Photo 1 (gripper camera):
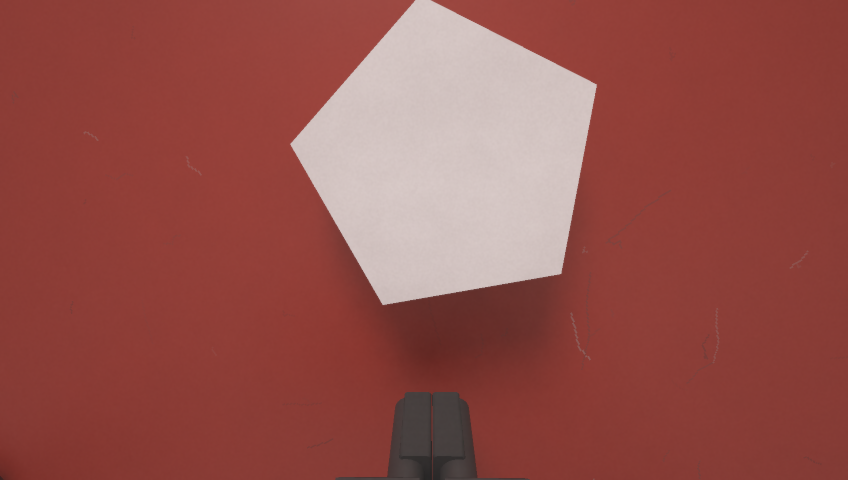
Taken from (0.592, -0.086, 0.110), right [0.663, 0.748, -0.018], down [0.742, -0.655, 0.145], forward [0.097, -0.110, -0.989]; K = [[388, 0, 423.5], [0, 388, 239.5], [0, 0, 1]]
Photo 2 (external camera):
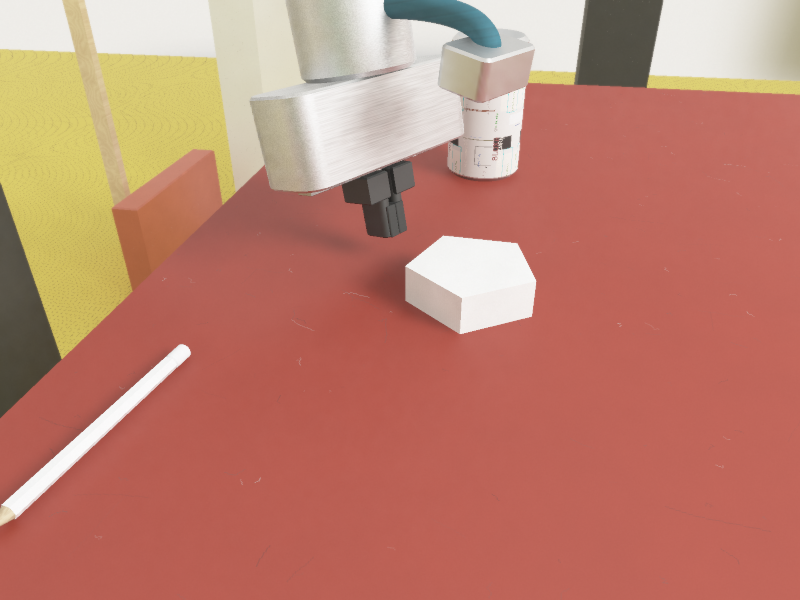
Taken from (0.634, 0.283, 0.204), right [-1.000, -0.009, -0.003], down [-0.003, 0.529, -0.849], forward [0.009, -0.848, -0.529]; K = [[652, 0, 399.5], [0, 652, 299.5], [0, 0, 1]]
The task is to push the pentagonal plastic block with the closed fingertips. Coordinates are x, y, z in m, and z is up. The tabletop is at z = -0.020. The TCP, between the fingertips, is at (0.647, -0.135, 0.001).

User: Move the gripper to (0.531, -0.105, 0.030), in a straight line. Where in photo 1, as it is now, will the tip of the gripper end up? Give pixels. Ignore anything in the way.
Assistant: (150, 11)

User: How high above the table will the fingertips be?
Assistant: 0.050 m

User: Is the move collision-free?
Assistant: Yes.
